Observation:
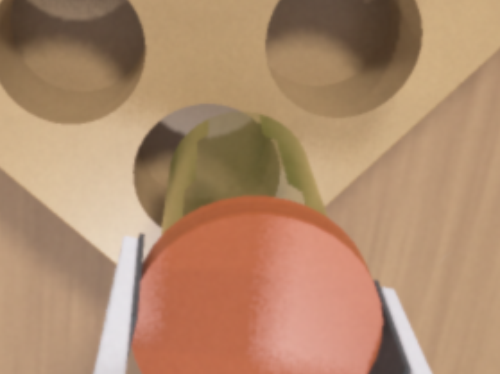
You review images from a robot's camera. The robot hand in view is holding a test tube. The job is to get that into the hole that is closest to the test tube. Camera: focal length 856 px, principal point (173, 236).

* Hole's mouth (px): (206, 175)
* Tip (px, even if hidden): (239, 178)
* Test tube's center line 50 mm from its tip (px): (250, 290)
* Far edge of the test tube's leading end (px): (248, 236)
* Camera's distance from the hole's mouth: 18.8 cm
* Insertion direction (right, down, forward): [-0.01, -0.41, 0.91]
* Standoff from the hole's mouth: 12.1 mm
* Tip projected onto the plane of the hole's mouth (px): (234, 159)
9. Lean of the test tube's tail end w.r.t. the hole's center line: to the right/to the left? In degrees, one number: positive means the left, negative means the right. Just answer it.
+2
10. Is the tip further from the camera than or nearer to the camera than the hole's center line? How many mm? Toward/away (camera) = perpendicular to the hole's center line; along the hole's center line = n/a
Nearer, 2.5 mm
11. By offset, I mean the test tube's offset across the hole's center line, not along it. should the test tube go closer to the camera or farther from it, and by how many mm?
farther from the camera, 2.5 mm
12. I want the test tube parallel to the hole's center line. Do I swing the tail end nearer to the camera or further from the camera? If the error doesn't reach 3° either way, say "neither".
neither
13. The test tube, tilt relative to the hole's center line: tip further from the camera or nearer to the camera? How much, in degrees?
Further, 1°
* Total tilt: 3°
